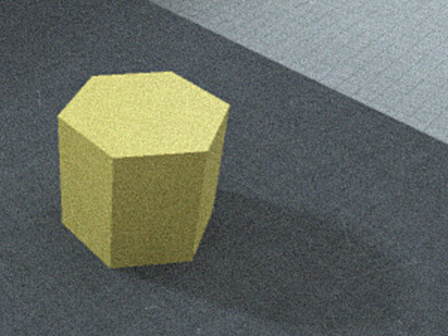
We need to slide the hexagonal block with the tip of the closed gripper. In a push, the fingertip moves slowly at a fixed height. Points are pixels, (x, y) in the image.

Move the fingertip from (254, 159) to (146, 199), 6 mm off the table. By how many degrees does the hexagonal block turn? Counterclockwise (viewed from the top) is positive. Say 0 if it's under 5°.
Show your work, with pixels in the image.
In the image, it goes mostly left.
The center of mass is at (141, 167). Projected to the push's height, it's at (139, 203).
The push's line passes through the center of mass.
Pushing left, through the center of mass, slides it with almost no turn.
Answer: 0
